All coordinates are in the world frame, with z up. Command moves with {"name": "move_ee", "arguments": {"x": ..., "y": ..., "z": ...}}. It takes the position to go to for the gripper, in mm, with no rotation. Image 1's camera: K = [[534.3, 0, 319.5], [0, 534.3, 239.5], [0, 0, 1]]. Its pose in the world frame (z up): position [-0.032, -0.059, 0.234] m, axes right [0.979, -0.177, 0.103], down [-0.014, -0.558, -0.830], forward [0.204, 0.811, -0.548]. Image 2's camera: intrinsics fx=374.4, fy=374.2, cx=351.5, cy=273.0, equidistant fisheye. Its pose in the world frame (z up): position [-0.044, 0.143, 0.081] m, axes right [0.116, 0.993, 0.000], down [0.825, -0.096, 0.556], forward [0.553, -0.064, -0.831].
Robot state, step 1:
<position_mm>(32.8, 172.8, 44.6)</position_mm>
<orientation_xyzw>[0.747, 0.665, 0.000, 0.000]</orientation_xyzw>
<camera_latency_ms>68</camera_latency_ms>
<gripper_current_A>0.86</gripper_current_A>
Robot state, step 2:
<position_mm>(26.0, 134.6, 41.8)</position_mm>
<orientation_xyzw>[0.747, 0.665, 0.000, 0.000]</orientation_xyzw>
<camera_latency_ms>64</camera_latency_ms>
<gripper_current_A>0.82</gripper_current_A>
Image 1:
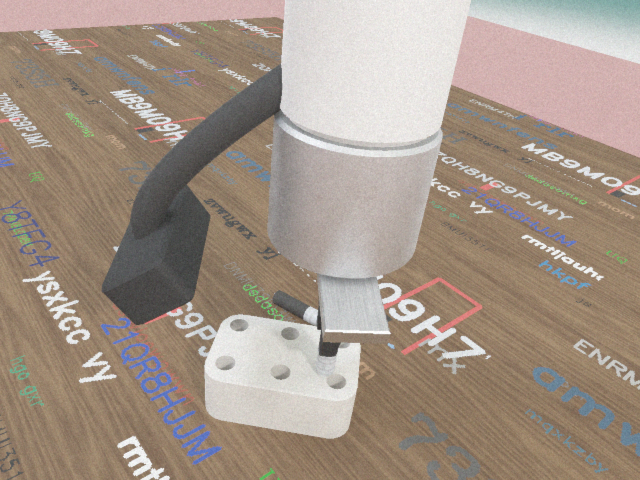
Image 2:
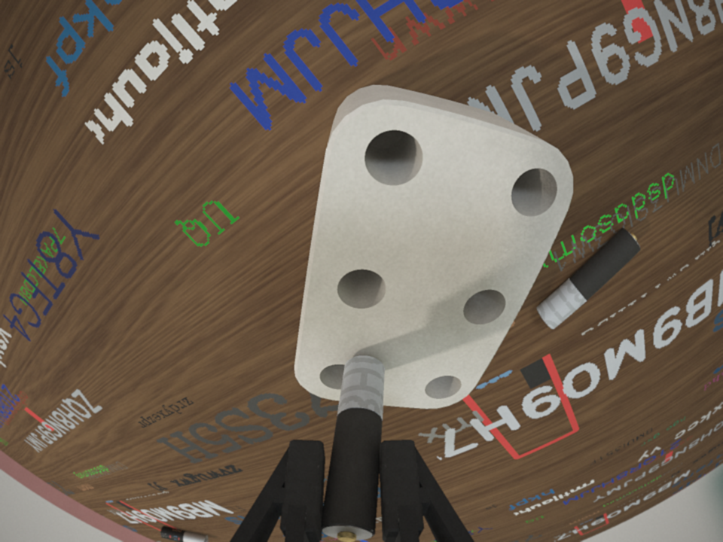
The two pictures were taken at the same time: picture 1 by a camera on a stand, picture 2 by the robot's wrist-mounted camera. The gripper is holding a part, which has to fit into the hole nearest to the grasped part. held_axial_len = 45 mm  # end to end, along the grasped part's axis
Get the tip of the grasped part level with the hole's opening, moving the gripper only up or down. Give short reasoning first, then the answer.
Now at (26.0, 134.6, 41.8)
Move by (0.0, 0.0, -2.0)
x: 26.0 + 0.0 = 26.0
y: 134.6 + 0.0 = 134.6
z: 41.8 - 2.0 = 39.8
So: {"name": "move_ee", "arguments": {"x": 26.0, "y": 134.6, "z": 39.8}}
